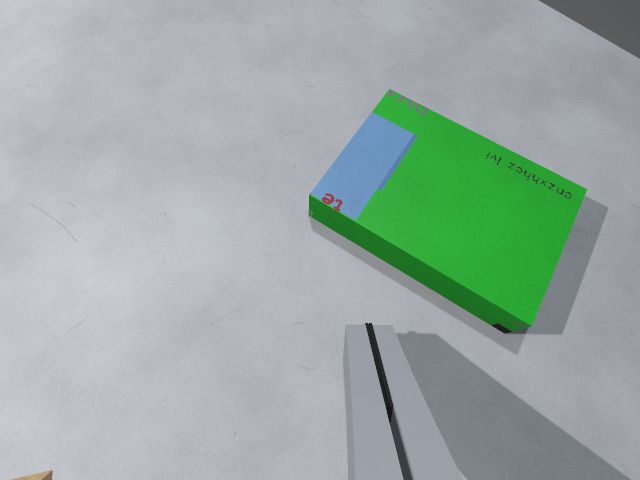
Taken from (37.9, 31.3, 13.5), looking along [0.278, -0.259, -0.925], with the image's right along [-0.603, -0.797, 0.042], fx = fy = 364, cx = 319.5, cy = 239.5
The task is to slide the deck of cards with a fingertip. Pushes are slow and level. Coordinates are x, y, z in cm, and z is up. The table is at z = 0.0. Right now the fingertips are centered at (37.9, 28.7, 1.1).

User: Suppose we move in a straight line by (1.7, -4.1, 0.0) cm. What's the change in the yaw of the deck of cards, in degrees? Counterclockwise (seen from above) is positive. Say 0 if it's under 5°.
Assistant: 0

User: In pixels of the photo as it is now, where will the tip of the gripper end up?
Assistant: (421, 237)

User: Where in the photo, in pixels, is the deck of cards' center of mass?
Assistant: (443, 202)

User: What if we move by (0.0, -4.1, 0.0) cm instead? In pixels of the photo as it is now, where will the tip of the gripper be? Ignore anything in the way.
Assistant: (452, 271)

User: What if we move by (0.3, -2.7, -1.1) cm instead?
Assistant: (410, 294)
